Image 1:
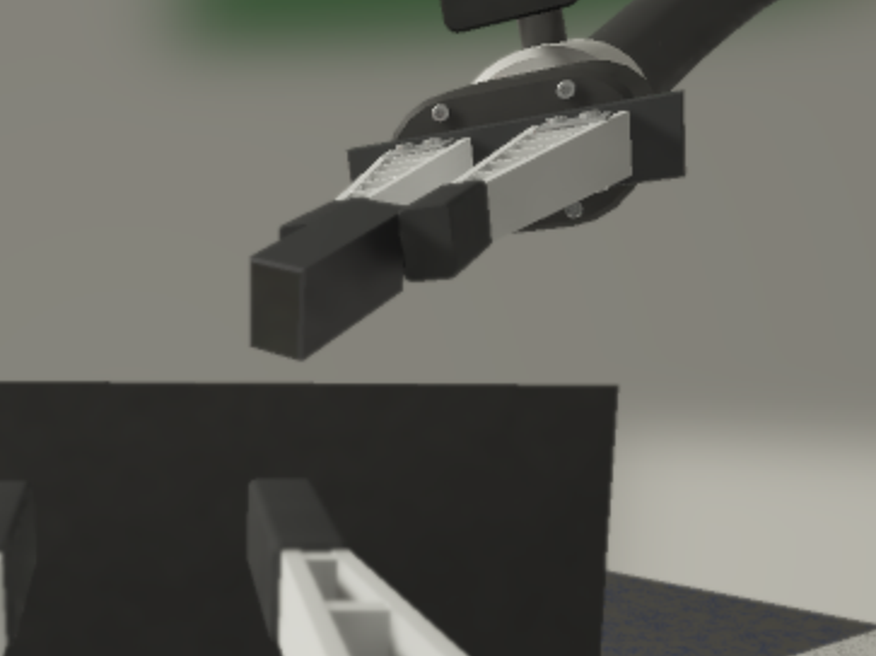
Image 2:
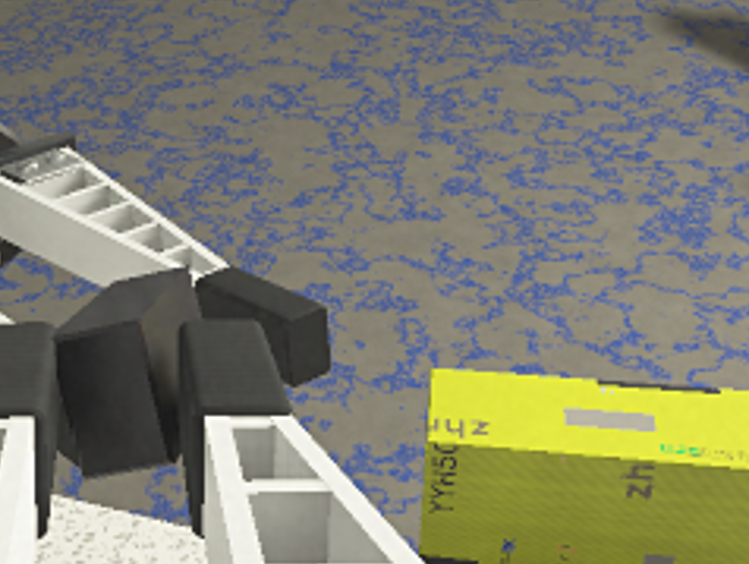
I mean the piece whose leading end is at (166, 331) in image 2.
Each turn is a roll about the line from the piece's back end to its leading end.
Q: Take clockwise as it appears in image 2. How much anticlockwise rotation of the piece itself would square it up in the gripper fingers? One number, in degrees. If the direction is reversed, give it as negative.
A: -14
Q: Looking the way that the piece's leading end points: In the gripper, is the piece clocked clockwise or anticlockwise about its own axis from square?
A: anticlockwise
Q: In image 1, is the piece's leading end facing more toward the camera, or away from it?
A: toward
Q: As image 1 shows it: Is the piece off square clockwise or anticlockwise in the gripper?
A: clockwise
